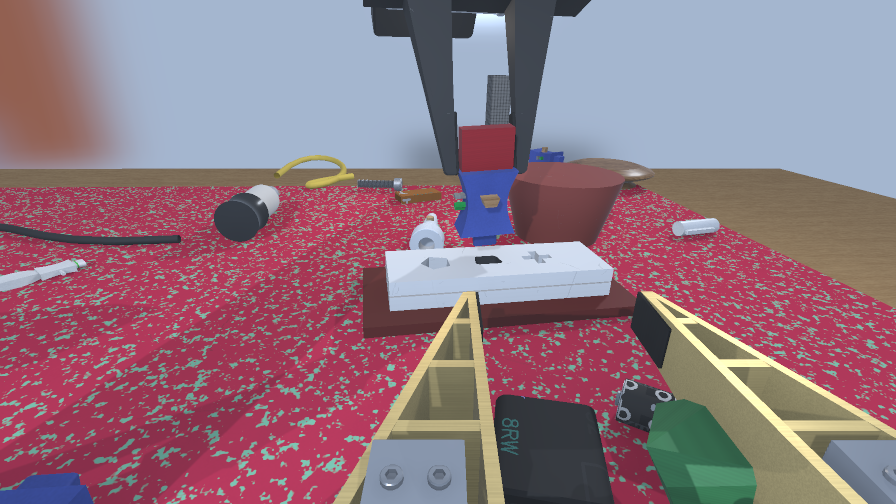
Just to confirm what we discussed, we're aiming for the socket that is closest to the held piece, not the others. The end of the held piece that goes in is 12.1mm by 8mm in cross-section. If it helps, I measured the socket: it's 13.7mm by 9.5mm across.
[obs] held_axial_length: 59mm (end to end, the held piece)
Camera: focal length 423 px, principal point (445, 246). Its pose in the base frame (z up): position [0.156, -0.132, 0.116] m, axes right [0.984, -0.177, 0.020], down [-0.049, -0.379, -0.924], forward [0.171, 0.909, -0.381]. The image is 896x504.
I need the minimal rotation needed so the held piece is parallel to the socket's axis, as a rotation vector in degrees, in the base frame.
[-5, 3, 0]
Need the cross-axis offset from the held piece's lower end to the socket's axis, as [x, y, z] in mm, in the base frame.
[0.2, -8.5, 0.0]
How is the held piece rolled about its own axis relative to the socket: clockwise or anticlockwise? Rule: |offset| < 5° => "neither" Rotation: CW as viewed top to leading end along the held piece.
neither
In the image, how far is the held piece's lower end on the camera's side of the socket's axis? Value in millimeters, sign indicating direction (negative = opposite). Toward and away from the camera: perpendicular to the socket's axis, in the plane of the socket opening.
-8.0
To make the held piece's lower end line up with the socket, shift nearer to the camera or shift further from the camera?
Nearer
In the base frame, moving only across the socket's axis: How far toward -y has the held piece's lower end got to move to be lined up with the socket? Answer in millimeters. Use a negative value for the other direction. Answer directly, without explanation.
8.5
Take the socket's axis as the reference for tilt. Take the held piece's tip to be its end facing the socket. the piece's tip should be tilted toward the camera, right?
yes
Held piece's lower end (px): (483, 242)
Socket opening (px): (487, 259)
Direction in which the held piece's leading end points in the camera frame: [0.01, 0.88, 0.47]
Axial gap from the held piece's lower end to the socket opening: 6.3 mm
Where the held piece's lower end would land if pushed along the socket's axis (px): (482, 253)
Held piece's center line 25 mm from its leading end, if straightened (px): (486, 195)
